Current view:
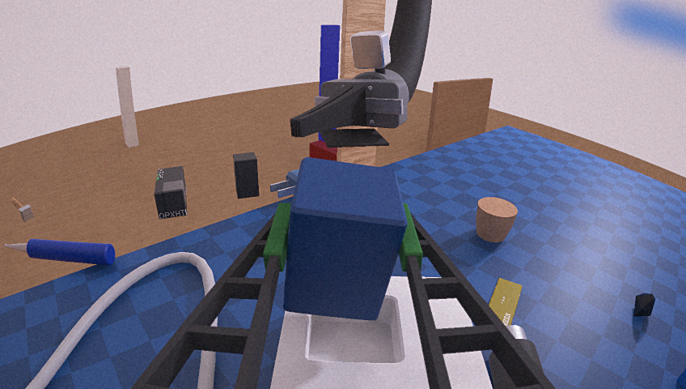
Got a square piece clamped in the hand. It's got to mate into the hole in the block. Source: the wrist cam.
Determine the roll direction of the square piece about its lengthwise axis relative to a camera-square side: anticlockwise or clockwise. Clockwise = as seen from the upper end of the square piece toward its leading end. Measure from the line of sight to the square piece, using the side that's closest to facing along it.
Anticlockwise
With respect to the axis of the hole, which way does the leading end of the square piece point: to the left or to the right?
Left
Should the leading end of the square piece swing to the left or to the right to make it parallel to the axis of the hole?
Right
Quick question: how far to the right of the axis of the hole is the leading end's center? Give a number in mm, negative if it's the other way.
-9.6
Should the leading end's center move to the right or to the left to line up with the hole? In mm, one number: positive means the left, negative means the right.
-9.6
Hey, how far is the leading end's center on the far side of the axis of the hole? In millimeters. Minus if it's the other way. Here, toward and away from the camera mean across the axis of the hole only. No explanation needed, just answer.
8.2
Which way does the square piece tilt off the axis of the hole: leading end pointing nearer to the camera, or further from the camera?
Further
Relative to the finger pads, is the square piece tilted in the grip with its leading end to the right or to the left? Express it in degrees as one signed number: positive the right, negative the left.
-8
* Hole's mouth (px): (353, 325)
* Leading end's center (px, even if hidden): (331, 284)
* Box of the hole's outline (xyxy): [304, 293, 403, 361]
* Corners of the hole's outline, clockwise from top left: (312, 293), (395, 296), (403, 361), (304, 358)
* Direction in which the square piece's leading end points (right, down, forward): [-0.15, 0.84, 0.52]
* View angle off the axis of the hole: 44 deg
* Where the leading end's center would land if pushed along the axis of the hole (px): (331, 310)
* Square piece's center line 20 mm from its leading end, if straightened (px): (332, 243)
